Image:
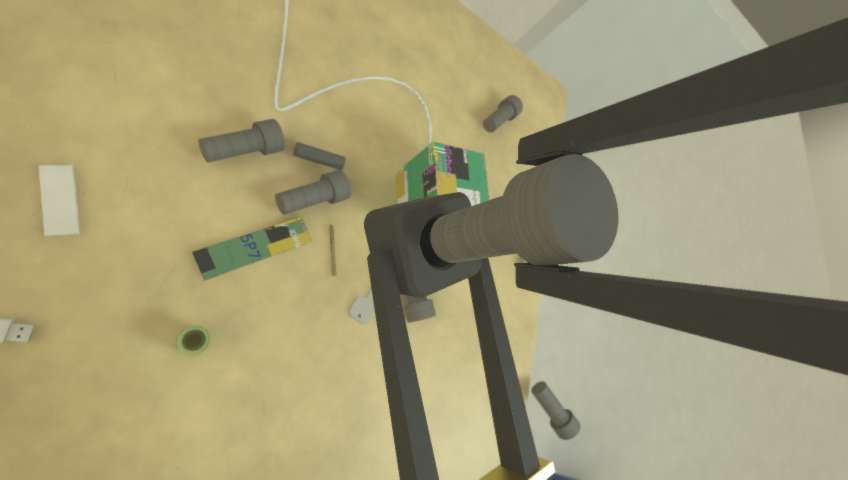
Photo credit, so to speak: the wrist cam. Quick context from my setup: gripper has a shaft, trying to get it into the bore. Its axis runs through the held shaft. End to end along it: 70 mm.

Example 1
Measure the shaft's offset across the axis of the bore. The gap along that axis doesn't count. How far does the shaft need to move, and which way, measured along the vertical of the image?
1.6 mm toward the bottom
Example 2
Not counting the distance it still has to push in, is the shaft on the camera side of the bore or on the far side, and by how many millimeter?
On the far side, 1.8 mm.
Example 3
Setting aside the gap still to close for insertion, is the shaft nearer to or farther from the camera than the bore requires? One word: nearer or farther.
farther
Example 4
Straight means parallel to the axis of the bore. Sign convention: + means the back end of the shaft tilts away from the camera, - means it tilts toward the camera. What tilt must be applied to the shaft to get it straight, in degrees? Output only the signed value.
+7
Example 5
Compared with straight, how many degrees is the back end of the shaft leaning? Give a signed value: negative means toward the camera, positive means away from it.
-7°
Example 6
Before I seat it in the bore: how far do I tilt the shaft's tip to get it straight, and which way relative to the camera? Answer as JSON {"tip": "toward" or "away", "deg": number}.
{"tip": "toward", "deg": 7}
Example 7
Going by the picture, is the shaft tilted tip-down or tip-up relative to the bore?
tip-down
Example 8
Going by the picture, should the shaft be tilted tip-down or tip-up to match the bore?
tip-up
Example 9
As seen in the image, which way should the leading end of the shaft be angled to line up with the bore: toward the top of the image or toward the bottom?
top
